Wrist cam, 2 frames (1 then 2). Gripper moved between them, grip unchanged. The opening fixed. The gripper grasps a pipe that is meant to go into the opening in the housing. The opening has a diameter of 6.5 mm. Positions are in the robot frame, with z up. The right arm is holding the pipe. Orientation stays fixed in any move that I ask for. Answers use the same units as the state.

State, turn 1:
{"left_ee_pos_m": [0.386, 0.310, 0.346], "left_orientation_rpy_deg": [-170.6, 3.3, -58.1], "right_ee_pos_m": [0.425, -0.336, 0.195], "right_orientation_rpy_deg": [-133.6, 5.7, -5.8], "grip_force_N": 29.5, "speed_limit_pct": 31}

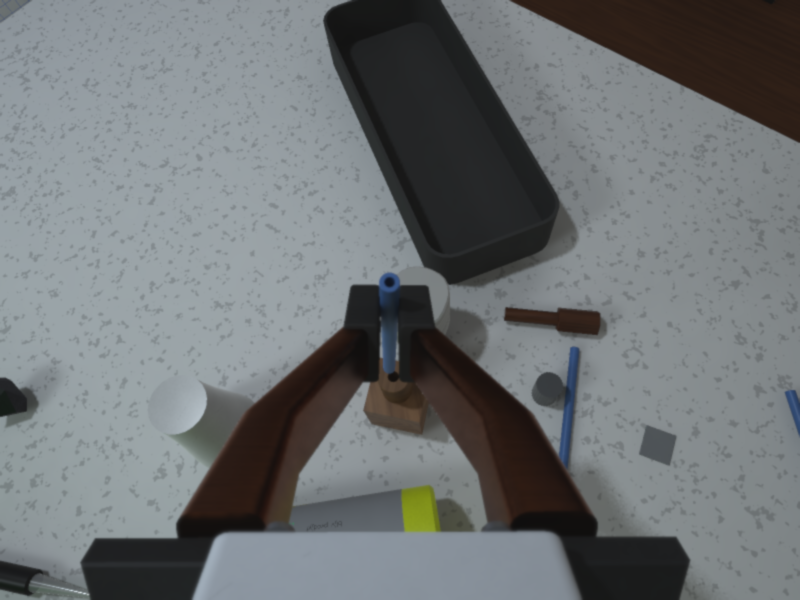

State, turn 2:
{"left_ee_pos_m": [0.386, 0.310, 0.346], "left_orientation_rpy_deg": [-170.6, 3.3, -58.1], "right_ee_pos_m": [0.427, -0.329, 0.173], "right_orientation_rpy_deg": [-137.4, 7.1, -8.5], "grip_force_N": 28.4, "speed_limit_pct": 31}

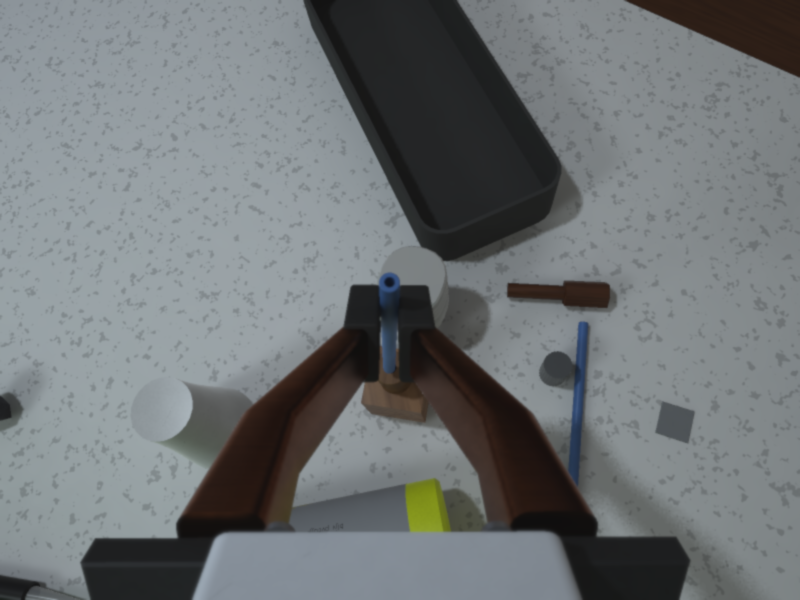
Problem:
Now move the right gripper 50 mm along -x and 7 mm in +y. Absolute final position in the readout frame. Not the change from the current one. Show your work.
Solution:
Now at [0.427, -0.329, 0.173]
Move by [-0.050, 0.007, 0.000]
x: 0.427 - 0.050 = 0.377
y: -0.329 + 0.007 = -0.322
z: 0.173 + 0.000 = 0.173
Answer: [0.377, -0.322, 0.173]
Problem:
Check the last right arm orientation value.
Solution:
[-137.4, 7.1, -8.5]
